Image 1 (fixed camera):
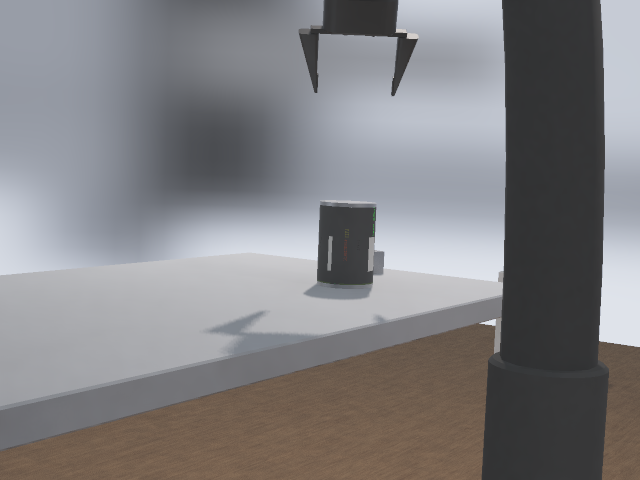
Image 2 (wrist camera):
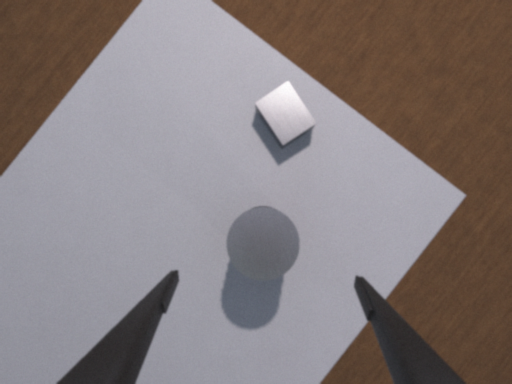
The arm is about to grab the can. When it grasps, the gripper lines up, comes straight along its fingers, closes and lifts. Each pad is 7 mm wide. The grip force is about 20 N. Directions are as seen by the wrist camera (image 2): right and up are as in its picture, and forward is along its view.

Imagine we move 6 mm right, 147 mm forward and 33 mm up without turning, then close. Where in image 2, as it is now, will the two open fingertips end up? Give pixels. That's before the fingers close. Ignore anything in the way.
(220, 204) and (313, 207)

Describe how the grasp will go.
It slips out as the fingers close.

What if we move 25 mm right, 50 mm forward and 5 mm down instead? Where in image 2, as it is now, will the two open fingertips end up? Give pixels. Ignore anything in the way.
(231, 262) and (366, 267)

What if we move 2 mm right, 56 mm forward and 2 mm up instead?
(201, 251) and (332, 255)

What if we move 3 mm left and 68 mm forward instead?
(197, 251) and (321, 254)

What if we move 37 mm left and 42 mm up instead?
(111, 199) and (285, 203)
